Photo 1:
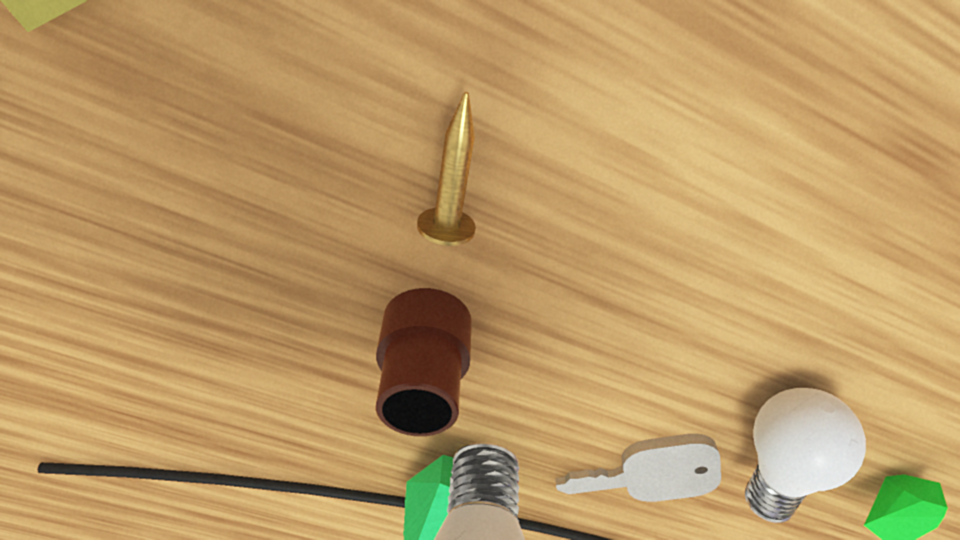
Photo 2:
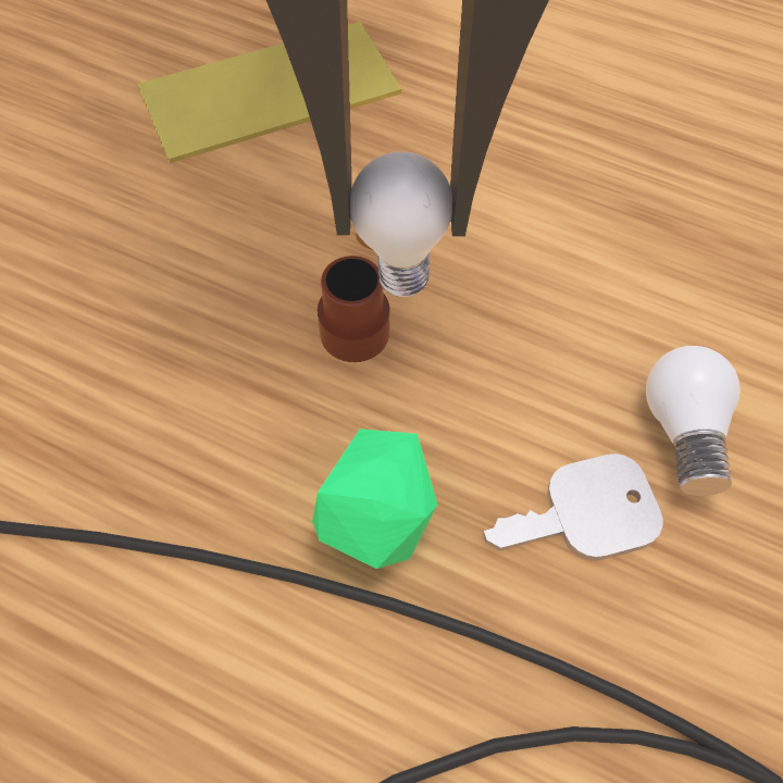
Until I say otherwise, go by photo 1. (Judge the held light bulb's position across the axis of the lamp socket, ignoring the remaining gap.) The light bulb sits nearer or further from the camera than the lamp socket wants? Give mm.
Further, 4.3 mm.

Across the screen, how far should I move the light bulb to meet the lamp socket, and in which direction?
15.0 mm to the left

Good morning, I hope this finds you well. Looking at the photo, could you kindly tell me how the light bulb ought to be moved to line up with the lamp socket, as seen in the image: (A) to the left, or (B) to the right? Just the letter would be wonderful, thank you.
A

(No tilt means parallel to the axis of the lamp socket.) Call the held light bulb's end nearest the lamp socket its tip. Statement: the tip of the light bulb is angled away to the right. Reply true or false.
true

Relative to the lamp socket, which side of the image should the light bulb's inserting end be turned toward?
Left
